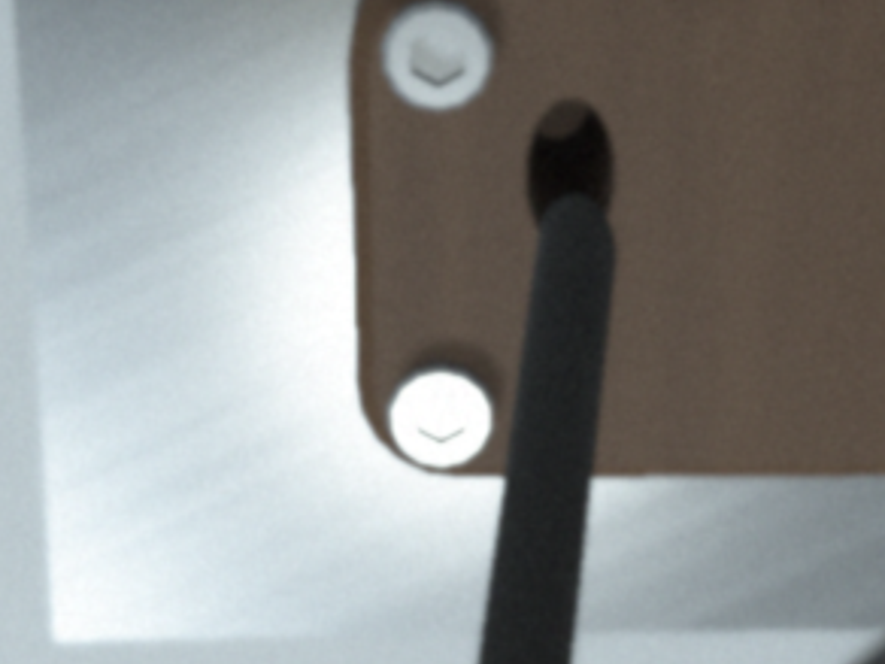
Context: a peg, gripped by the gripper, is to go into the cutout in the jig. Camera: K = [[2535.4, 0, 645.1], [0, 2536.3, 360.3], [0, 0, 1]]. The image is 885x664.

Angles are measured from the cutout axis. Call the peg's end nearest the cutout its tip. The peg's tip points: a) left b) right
b
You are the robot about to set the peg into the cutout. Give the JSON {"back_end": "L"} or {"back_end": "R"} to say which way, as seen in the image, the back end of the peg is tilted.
{"back_end": "L"}
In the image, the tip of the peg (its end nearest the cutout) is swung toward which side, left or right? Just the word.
right
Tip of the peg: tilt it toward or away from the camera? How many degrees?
Away, 24°
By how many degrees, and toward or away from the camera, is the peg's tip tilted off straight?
24 degrees, toward the camera.
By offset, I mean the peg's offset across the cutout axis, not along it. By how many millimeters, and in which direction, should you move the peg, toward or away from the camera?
1.4 mm away from the camera
